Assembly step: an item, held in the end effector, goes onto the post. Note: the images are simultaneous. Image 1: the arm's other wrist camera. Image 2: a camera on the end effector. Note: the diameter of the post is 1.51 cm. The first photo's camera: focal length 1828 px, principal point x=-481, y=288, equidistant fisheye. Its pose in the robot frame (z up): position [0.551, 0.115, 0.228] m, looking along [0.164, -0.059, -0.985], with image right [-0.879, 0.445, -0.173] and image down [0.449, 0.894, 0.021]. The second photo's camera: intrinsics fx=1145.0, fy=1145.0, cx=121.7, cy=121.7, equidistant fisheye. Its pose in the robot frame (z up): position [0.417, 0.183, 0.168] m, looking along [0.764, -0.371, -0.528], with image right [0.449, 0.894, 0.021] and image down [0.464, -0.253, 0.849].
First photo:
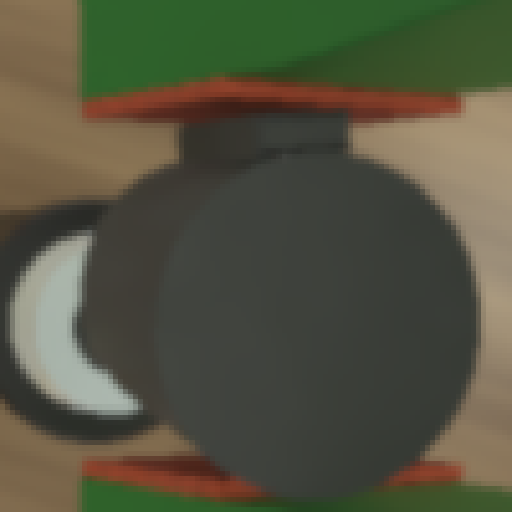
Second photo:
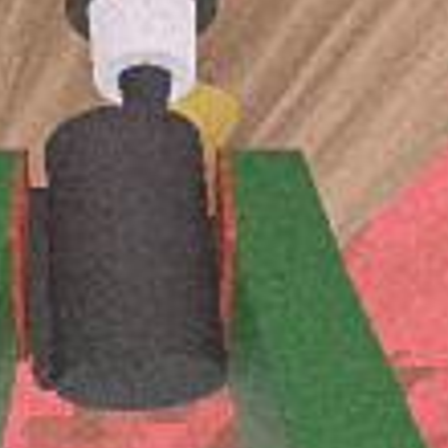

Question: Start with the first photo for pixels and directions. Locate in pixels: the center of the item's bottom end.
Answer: x=210, y=291
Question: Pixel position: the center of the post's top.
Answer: x=133, y=331
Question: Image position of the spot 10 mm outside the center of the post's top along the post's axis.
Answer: x=155, y=337
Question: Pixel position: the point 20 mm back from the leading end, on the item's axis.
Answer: x=274, y=311
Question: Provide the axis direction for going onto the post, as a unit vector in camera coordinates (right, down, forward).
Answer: [0.17, -0.02, 0.98]
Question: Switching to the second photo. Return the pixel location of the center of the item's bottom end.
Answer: x=123, y=144
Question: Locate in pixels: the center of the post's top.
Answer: x=146, y=127
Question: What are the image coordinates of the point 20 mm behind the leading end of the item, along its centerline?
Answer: x=134, y=291
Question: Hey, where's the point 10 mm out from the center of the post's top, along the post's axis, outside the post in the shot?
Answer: x=149, y=195
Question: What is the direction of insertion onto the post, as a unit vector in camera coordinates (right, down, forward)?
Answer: [-0.02, -0.85, 0.53]
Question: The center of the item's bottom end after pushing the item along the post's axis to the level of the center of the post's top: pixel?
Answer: x=122, y=108
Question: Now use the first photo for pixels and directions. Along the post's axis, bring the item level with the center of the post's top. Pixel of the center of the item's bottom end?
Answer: x=195, y=289
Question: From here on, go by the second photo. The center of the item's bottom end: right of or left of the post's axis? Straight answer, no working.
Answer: Left
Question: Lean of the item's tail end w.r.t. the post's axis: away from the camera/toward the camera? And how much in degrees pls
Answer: 0 degrees
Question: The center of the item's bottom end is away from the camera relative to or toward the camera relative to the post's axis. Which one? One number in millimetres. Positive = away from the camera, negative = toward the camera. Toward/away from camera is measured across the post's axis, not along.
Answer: -5.0
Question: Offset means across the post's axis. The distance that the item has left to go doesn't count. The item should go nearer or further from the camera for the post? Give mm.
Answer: Further, 5.0 mm.
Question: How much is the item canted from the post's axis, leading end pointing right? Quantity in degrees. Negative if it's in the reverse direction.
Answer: -2
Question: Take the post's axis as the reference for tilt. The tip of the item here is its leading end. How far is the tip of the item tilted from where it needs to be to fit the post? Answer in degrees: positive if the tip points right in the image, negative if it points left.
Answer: -2°
